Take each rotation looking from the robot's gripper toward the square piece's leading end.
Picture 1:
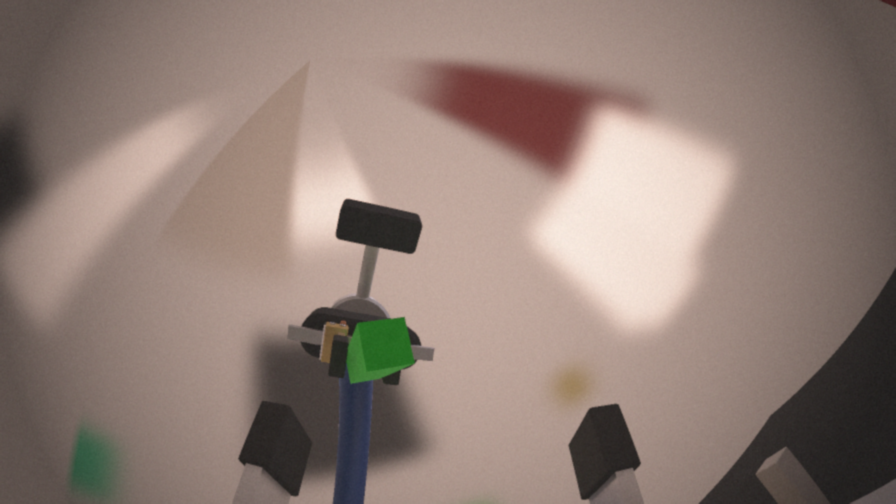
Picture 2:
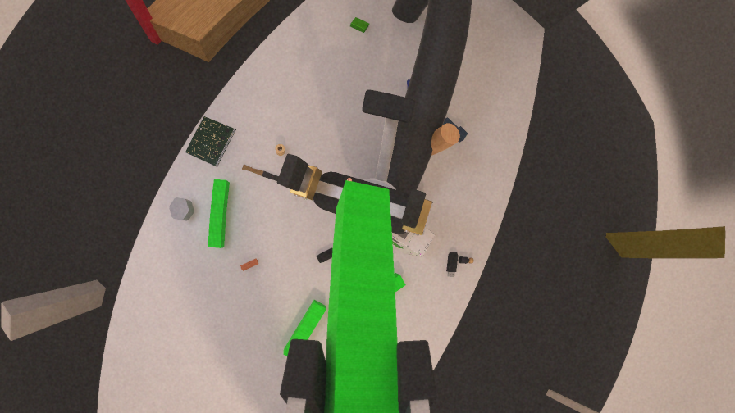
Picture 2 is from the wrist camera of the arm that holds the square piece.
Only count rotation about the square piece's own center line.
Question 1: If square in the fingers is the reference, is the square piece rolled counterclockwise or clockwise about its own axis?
clockwise
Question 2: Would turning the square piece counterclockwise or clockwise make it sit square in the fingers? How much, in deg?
counterclockwise, 17.2°
